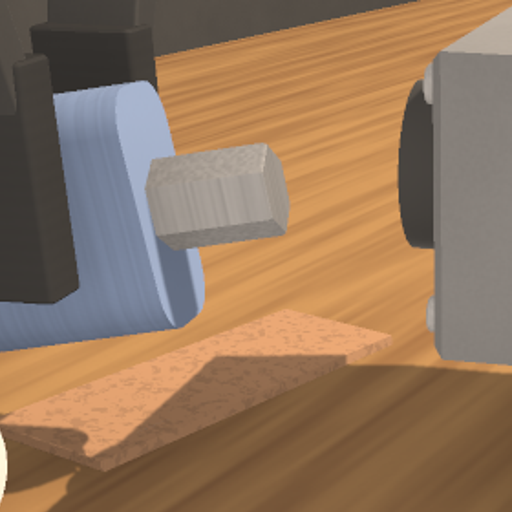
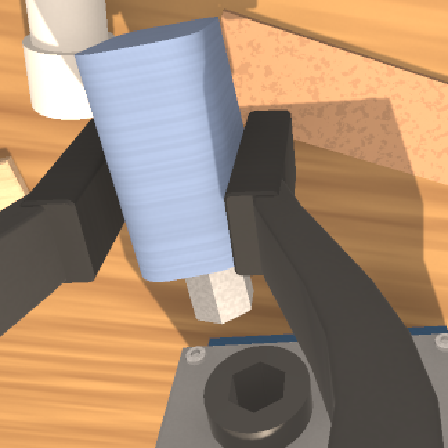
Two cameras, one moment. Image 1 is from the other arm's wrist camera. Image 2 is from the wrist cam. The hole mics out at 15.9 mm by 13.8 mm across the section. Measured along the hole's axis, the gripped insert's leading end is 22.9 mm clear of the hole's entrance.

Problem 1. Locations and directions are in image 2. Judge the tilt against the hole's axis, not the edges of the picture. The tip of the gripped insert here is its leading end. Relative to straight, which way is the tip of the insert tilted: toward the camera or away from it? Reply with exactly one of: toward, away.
toward
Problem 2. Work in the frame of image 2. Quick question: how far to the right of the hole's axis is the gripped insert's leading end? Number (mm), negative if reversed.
-3.9
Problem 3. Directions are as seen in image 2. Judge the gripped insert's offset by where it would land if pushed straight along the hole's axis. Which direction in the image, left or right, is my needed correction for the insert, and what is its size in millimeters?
Right, 3.9 mm
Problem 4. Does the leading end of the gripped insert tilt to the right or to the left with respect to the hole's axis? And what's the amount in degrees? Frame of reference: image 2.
Right, 4 deg
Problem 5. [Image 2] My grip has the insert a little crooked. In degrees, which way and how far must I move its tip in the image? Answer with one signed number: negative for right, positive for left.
4°
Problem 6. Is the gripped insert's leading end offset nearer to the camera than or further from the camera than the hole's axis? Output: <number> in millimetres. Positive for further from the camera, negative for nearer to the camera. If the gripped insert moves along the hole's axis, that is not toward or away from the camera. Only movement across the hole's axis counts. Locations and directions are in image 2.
5.6
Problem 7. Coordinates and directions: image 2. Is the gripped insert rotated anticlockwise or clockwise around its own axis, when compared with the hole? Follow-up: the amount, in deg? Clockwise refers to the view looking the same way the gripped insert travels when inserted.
Anticlockwise, 4 deg
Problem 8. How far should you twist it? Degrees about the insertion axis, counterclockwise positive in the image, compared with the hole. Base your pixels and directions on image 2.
-4
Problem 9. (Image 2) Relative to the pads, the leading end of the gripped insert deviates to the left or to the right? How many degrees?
Right, 7 deg
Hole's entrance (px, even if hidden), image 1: [419, 164]
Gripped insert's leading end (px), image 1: [276, 189]
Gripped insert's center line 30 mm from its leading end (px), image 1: [104, 213]
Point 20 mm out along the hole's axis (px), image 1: [302, 157]
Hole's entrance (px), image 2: [257, 386]
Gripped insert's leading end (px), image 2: [226, 306]
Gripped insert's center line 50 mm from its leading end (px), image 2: [174, 110]
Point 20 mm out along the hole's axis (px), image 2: [247, 327]
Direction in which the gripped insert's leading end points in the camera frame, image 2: [0.17, 0.94, 0.30]
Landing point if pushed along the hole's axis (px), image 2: [239, 373]
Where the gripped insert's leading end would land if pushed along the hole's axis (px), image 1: [411, 198]
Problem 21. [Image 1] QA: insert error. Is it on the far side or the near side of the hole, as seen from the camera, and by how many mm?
Near side, 4.0 mm
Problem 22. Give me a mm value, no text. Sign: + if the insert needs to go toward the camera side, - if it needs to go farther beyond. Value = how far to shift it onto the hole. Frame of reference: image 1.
-4.0
